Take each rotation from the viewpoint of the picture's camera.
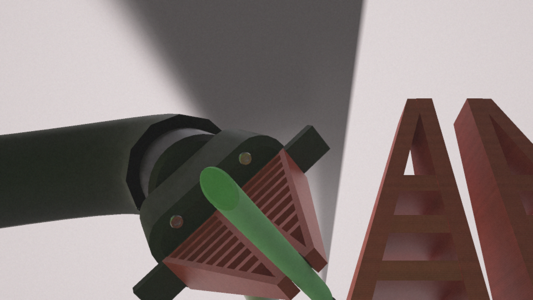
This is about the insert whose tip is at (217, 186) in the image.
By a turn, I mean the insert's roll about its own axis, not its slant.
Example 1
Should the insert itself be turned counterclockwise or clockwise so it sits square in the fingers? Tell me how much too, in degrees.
counterclockwise, 5°
